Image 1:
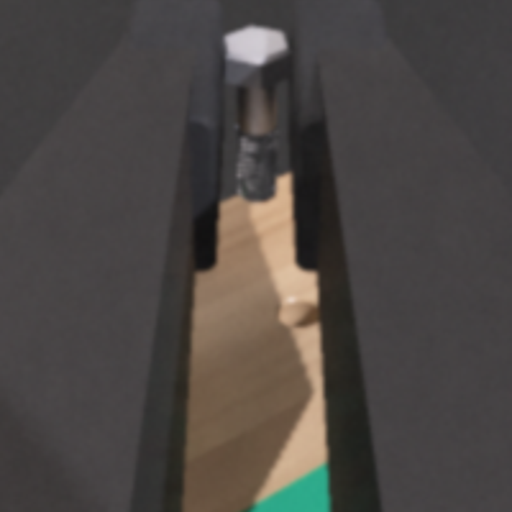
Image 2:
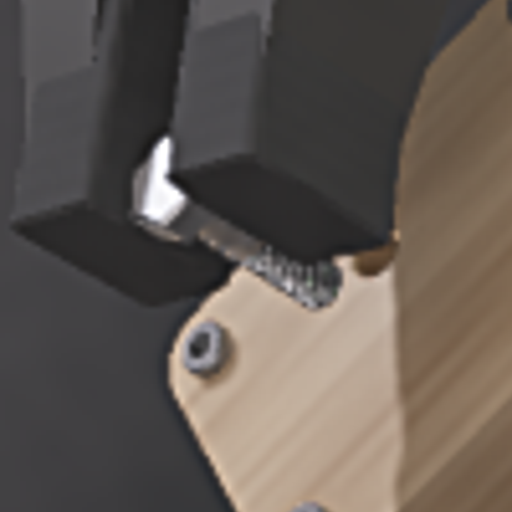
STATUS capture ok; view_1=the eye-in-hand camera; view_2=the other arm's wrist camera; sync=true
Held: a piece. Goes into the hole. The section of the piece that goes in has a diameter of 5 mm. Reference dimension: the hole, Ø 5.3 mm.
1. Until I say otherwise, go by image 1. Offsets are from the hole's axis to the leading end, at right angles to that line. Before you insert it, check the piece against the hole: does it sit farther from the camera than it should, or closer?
Farther

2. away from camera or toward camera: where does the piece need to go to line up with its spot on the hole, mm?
toward camera, 10 mm

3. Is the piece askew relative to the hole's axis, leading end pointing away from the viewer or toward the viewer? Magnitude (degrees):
2° away

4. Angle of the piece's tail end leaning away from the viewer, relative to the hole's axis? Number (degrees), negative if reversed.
-2
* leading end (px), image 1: (258, 193)
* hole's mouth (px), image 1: (299, 312)
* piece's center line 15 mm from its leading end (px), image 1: (256, 91)
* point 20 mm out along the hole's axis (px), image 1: (302, 179)
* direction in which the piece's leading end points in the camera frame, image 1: [0.01, 0.89, 0.46]
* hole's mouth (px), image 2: (374, 250)
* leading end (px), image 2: (324, 287)
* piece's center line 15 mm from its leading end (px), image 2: (213, 213)
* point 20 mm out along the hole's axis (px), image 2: (232, 160)
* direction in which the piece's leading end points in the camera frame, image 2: [0.69, 0.50, 0.51]
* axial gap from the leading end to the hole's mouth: 11 mm
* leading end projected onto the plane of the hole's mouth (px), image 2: (405, 337)
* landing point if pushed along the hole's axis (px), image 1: (258, 263)

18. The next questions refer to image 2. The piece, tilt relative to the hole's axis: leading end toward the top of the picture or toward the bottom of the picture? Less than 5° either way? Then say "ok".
ok

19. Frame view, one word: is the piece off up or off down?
down

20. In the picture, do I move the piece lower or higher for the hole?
Move it higher in the picture.
